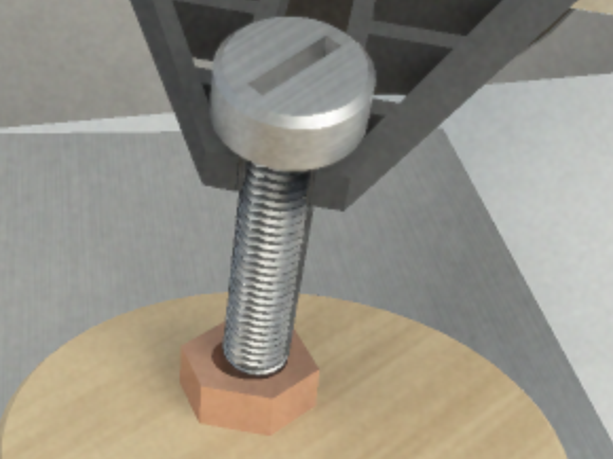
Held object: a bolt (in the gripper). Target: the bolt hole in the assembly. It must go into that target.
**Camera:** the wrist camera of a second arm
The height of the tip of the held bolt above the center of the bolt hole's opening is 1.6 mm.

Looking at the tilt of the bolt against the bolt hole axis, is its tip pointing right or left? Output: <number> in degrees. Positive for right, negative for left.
-2.1
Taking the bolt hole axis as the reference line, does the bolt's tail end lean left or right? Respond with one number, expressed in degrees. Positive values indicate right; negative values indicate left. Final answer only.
+2.1
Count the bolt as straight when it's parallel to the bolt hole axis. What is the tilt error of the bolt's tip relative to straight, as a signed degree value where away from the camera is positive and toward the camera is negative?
+18.1°
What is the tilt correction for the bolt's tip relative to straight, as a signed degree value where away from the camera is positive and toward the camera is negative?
-18.1°
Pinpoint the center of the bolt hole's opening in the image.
(249, 357)
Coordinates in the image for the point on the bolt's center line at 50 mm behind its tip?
(290, 97)
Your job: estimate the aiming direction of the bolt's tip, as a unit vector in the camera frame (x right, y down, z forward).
[-0.03, 0.60, 0.80]
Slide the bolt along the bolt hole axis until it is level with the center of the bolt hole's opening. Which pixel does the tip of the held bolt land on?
(255, 358)
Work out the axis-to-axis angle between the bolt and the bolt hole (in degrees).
18.2°
